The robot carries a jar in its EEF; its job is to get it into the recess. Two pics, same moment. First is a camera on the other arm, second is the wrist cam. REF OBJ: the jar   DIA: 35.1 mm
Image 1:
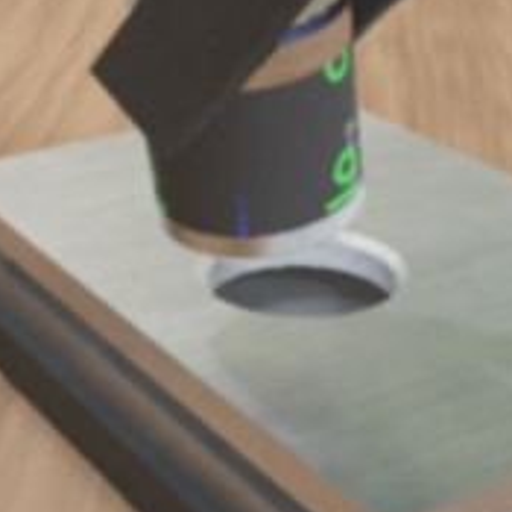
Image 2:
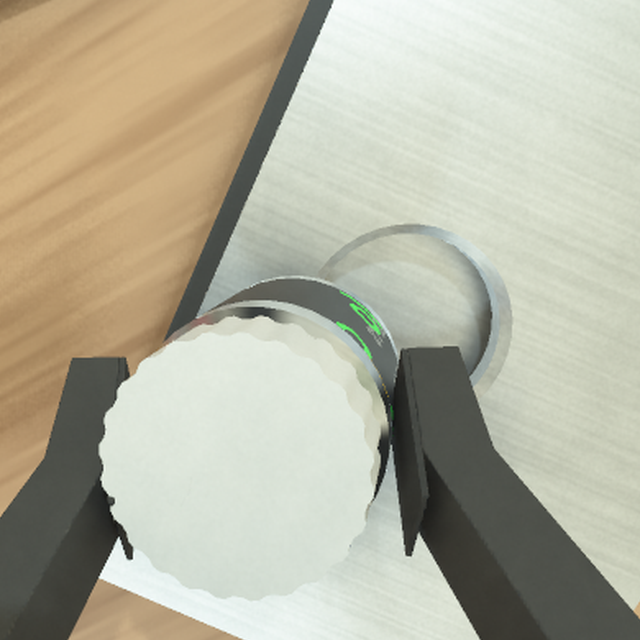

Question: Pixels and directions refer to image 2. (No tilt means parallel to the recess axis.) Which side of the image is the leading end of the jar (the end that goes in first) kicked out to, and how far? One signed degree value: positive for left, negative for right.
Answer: -11°

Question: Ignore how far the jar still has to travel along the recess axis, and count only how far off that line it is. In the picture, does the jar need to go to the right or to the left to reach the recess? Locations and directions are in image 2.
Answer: It needs to go to the right.

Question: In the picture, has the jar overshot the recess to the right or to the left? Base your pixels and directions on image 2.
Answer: It has overshot to the left.

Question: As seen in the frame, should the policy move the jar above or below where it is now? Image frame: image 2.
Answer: Above

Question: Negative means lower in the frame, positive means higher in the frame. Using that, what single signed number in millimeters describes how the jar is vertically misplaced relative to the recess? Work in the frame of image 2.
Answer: -4.6 mm
